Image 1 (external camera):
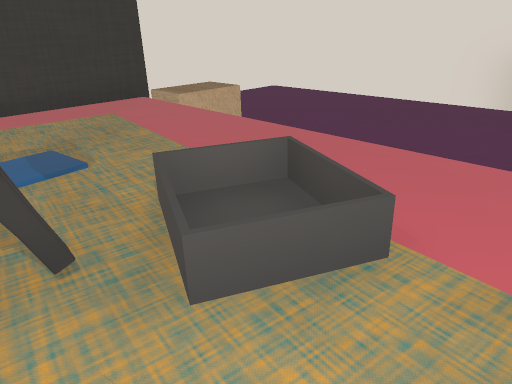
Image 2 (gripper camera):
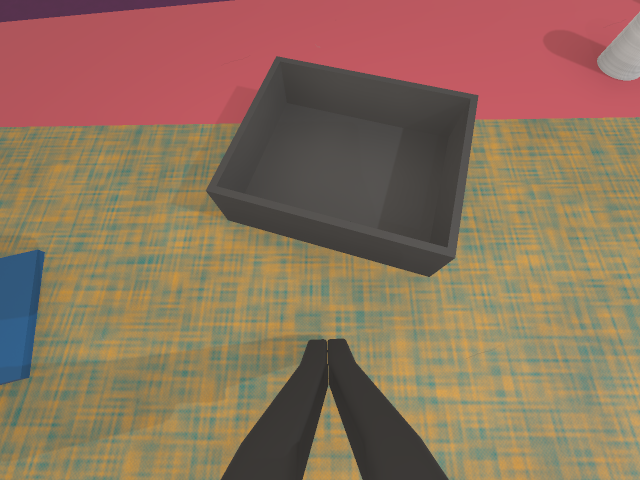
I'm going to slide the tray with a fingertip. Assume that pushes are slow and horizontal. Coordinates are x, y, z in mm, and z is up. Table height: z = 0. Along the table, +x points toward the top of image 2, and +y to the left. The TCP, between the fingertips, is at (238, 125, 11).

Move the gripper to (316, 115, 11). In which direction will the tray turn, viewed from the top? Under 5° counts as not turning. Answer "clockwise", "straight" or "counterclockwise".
straight

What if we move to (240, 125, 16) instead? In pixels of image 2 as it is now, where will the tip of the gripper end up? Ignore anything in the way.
(327, 346)
